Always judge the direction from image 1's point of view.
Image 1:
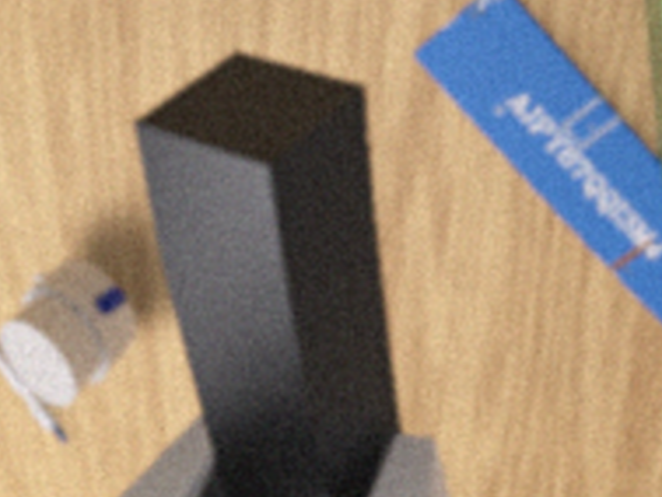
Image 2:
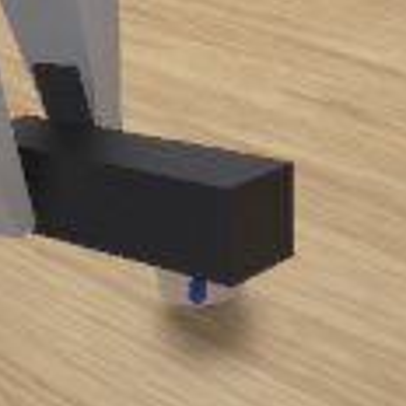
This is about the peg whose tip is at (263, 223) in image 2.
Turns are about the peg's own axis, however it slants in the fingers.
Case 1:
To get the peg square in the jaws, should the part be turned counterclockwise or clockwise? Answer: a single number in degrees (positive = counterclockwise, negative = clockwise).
13.7
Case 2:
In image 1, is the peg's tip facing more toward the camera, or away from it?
Toward
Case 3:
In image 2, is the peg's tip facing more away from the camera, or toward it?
Toward
